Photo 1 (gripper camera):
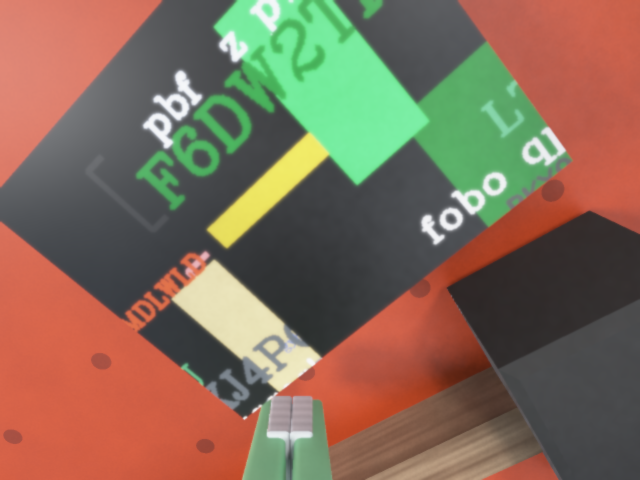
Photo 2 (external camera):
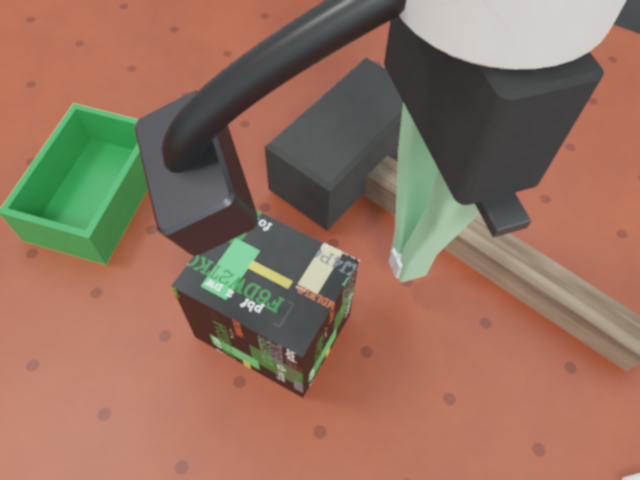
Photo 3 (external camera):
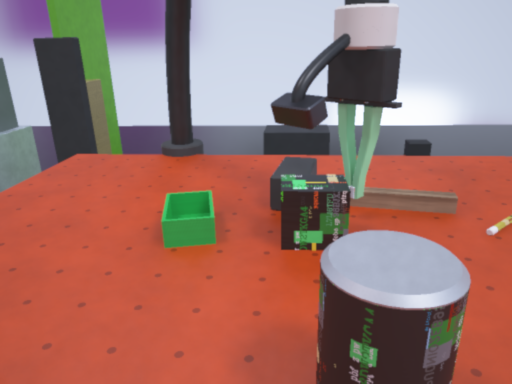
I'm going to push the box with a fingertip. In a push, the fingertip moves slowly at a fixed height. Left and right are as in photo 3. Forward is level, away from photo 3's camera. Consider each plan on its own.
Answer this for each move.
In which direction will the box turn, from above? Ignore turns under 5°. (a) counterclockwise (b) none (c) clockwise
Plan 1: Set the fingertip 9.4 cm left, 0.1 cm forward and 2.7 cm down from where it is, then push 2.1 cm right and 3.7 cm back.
a
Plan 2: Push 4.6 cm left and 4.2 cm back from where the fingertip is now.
c
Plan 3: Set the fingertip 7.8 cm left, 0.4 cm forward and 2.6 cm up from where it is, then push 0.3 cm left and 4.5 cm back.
a
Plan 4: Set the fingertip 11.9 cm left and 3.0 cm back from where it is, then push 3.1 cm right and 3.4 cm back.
a
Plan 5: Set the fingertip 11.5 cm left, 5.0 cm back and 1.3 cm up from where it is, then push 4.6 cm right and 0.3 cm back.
b
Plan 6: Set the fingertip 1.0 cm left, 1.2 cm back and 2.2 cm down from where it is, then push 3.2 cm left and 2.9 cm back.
c
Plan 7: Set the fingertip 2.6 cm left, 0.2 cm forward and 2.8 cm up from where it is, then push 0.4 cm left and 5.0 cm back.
c
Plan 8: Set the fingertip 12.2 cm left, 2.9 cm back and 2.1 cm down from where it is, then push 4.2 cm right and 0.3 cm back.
c
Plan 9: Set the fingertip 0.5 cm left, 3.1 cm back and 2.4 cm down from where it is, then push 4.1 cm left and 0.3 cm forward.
a
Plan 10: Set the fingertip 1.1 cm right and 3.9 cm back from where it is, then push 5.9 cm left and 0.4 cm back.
a
